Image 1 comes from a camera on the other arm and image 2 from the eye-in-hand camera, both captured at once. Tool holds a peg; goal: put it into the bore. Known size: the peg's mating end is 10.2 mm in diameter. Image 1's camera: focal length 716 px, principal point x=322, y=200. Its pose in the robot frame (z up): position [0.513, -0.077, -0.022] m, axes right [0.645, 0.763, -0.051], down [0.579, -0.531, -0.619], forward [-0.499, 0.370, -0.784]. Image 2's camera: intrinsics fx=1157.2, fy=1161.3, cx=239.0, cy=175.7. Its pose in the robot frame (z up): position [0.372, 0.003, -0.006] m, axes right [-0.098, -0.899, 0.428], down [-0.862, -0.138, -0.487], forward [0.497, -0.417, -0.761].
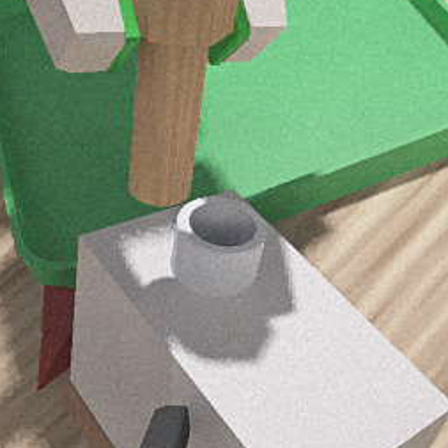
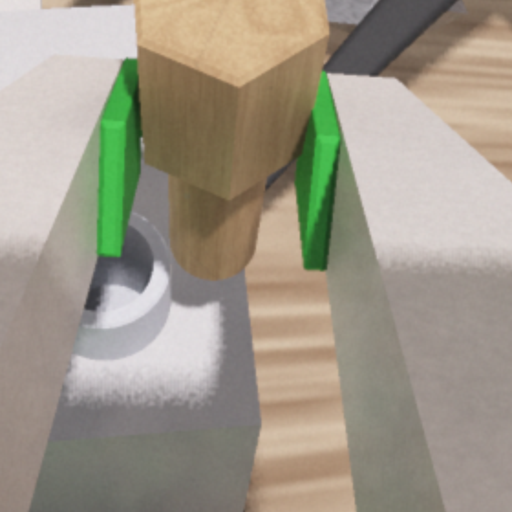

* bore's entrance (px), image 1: x=222, y=223
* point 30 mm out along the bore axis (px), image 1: x=253, y=84
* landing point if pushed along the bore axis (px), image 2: x=210, y=277

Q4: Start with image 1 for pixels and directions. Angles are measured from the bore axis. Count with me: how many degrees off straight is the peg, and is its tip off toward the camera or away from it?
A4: 3.7 degrees, toward the camera.

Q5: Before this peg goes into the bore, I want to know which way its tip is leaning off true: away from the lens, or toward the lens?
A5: Toward the lens
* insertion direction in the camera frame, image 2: [-0.05, 0.50, 0.86]
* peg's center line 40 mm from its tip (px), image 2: x=224, y=57
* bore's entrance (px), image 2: x=102, y=264

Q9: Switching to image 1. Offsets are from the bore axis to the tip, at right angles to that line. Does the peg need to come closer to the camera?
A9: No.

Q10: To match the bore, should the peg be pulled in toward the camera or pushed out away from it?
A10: Pushed out
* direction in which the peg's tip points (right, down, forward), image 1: [-0.21, 0.82, 0.54]
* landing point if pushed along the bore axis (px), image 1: x=153, y=234
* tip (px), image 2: x=213, y=239
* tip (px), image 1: x=159, y=188
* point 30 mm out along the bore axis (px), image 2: x=87, y=135

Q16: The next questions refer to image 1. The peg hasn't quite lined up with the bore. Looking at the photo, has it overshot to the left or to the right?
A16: It has overshot to the left.

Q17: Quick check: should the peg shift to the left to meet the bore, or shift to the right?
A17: It should shift to the right.

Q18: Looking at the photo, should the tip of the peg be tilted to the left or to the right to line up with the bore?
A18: To the left.
